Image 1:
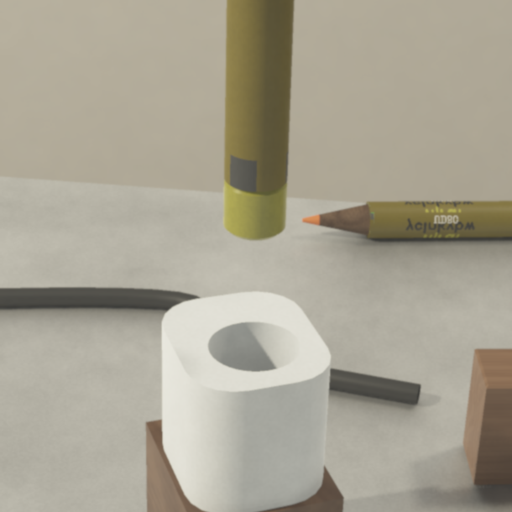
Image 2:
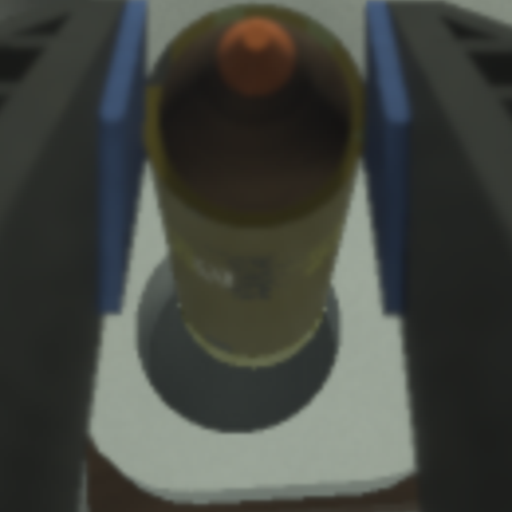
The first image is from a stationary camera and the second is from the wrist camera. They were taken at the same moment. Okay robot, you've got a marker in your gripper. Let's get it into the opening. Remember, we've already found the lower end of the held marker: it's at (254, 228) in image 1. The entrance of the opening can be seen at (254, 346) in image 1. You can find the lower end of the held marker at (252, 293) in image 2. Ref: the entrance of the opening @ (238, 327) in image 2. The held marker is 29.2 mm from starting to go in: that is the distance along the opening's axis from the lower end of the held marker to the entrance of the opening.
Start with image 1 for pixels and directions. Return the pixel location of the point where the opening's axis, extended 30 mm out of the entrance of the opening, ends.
(258, 228)
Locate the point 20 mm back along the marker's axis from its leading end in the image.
(256, 143)
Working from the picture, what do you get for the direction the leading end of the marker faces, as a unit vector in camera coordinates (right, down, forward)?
[-0.08, 0.87, 0.49]
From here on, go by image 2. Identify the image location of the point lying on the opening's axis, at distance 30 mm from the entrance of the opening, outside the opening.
(234, 296)
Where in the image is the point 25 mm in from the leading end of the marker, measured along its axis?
(253, 260)
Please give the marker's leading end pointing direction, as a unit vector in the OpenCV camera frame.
[-0.05, 0.31, 0.95]
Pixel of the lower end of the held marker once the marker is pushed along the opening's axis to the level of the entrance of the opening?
(255, 324)
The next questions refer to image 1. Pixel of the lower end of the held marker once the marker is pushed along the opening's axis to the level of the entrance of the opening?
(250, 342)
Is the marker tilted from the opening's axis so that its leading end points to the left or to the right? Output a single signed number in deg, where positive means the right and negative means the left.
0
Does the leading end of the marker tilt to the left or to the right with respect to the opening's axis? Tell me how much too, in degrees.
0°
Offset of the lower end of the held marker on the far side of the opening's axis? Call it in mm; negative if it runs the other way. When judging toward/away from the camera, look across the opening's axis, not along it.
2
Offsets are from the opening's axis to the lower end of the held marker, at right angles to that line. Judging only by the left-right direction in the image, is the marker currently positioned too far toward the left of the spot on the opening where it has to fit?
Yes
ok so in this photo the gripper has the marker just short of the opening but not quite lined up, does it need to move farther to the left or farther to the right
farther to the right
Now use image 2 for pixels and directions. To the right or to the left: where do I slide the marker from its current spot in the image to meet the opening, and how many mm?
To the left, 2 mm
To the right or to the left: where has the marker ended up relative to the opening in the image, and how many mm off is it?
To the right, 2 mm
